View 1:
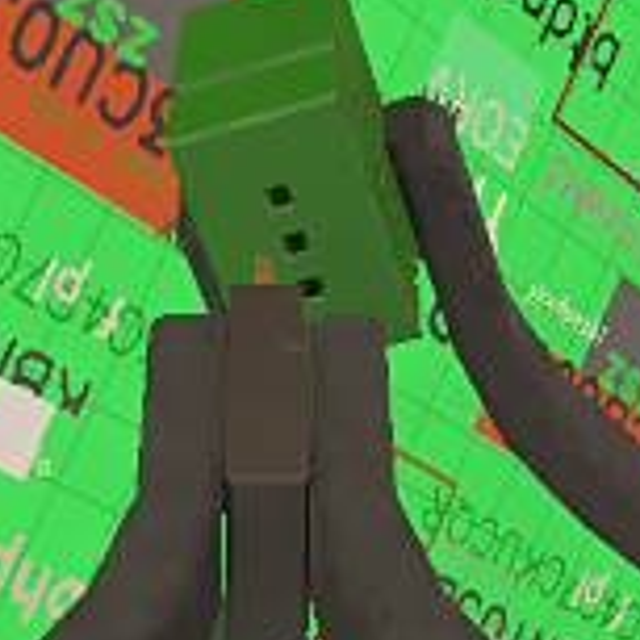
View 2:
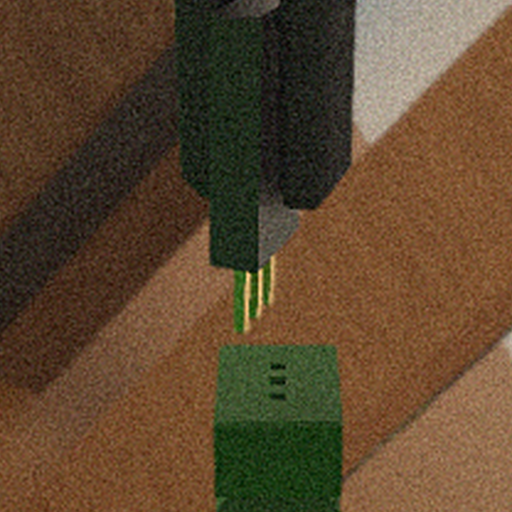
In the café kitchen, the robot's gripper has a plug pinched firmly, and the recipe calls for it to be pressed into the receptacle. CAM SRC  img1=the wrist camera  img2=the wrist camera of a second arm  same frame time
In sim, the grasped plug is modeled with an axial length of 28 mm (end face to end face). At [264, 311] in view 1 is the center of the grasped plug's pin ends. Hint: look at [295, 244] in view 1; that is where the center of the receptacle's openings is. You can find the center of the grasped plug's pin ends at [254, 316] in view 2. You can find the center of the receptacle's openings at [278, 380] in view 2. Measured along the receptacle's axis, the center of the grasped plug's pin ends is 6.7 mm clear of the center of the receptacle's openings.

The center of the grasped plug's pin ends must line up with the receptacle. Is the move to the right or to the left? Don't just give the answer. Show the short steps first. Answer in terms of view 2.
Leading end at [254, 316], receptacle at [278, 380]
Gap along the axis ≈ 6.7 mm
Pushed straight in, it lands at [254, 383]
Its miss has a component of 23.5 px to the left
Scale that way ≈ 10.58 px/mm
Offset = 23.5 / 10.58 = 2.2 mm
=> right
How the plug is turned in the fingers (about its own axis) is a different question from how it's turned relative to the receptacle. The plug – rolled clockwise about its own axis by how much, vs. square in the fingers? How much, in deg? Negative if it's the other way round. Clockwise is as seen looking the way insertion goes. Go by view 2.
0
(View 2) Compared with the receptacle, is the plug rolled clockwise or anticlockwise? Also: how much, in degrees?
clockwise, 18 degrees
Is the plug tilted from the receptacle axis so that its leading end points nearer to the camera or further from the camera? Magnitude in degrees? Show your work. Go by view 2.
If it were straight, the plug would be seen about 69° from end-on
It's seen about 67° from end-on
Its rear end leans 69 - 67 = 2° nearer to the camera, so its leading end points further from the camera
=> further, 2 degrees
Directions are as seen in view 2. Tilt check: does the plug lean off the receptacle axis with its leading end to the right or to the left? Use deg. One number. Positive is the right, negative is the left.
-1
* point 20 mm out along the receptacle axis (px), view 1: [291, 400]
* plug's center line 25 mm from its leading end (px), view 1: [267, 539]
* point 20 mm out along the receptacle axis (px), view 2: [278, 170]
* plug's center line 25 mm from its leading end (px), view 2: [258, 34]
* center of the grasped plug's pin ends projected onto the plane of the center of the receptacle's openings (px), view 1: [266, 262]
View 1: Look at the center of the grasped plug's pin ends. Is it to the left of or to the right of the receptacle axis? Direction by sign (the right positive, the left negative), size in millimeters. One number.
-1.9
